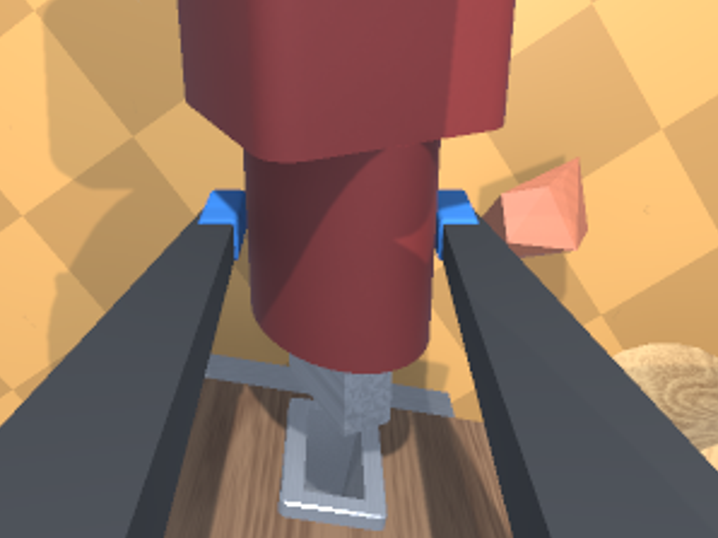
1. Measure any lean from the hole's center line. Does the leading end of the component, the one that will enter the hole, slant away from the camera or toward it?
away

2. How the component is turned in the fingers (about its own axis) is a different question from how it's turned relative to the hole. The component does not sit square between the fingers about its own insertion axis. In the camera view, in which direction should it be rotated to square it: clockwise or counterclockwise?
Clockwise

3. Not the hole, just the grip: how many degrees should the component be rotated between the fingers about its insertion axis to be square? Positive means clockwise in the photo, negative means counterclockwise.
27°

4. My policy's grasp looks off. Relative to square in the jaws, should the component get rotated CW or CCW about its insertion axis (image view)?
CW

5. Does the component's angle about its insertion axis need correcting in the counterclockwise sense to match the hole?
No.

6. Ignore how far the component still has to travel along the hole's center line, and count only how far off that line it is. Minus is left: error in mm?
-1.9 mm

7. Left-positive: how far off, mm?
1.9 mm

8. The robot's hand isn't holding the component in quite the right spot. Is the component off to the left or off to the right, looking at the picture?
It's off to the left.

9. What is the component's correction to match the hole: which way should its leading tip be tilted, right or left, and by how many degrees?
Left, 10 degrees

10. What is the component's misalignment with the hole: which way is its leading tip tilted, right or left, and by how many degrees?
Right, 10 degrees

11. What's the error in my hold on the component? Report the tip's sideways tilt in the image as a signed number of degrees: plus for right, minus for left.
10°

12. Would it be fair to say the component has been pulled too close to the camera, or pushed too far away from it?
pushed

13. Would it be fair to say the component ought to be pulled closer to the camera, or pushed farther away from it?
pulled

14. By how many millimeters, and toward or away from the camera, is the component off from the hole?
8.8 mm away from the camera.
